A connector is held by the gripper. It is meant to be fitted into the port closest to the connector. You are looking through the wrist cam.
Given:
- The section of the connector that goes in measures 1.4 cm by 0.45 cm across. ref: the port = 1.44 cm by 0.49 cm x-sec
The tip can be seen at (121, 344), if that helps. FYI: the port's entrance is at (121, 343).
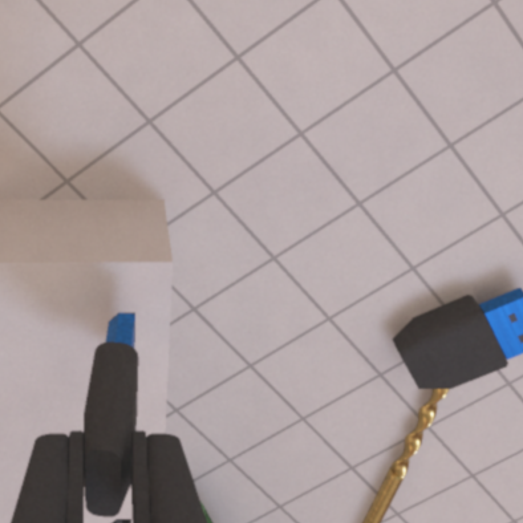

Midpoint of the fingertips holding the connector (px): (107, 450)
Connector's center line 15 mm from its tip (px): (112, 413)
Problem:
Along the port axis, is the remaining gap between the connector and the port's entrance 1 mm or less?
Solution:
No
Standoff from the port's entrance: 0.6 cm
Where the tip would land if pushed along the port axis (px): (120, 321)
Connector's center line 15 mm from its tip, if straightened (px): (124, 416)
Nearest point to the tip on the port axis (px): (122, 367)
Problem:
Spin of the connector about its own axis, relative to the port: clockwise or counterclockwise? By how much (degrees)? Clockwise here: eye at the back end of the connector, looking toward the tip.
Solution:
0°
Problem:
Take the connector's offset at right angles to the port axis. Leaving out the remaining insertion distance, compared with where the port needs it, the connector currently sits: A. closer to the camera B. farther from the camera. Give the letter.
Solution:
A
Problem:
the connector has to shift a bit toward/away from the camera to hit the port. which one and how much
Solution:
away, 5 mm
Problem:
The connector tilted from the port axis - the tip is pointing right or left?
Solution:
Right
